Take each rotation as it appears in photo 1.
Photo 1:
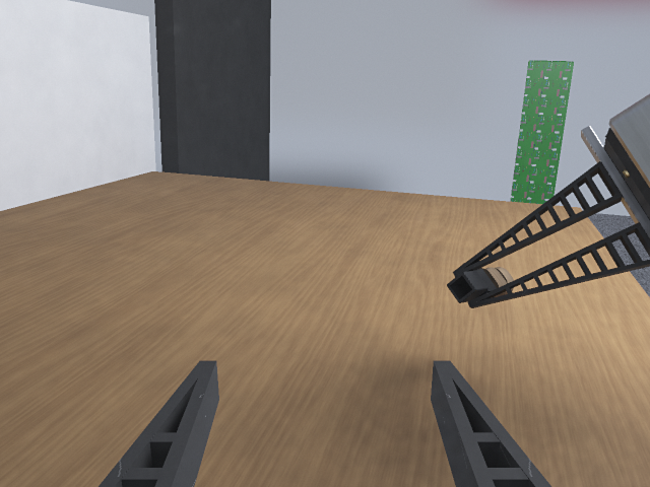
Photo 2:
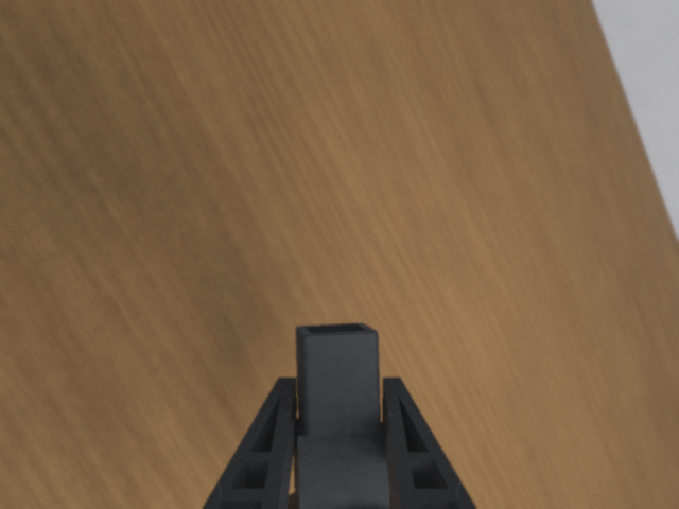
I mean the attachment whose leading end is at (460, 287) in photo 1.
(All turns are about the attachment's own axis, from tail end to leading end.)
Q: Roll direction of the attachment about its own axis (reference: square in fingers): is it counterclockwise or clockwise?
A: Counterclockwise
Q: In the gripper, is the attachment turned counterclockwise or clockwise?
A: Counterclockwise
